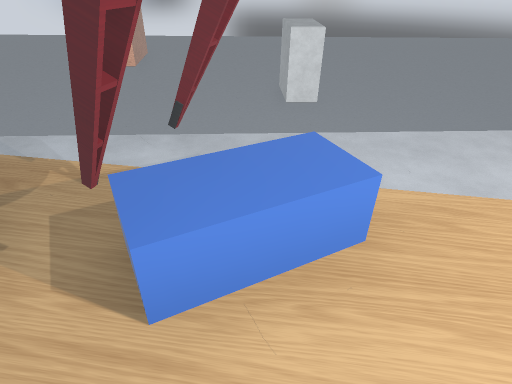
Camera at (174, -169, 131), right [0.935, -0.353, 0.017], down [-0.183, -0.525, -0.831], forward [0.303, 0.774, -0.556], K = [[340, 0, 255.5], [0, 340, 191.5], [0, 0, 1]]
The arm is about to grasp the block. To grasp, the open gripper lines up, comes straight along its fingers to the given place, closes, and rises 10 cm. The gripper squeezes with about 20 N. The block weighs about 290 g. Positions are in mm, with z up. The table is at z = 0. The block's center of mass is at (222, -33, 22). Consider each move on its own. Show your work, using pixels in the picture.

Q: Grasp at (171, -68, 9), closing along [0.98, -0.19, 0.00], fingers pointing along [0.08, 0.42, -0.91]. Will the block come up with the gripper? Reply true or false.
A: Open fingertips: (91, 315) and (228, 297)
Their height above the table: 9 mm
Way in: clear.
The fingers overlap it by 8 mm from their tips.
They meet a corner or a slope.
That's too steep for friction to hold.
Answer: false

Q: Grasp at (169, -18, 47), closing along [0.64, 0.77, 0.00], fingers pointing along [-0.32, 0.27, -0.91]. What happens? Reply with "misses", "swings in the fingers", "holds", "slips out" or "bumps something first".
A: Open fingertips: (88, 206) and (164, 148)
Their height above the table: 47 mm
Way in: clear.
Between the pads: nothing. They close 2 mm short of it.
Answer: misses
